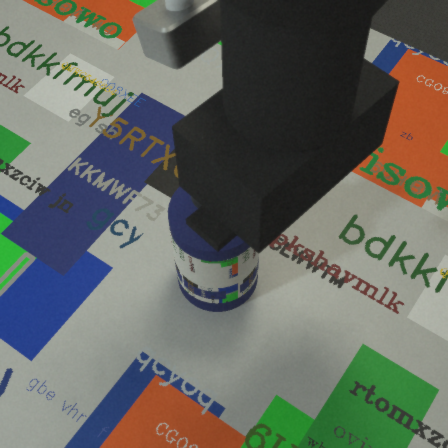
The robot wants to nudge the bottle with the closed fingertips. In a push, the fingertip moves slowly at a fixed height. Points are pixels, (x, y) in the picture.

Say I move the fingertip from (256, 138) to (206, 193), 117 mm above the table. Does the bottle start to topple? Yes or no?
Yes
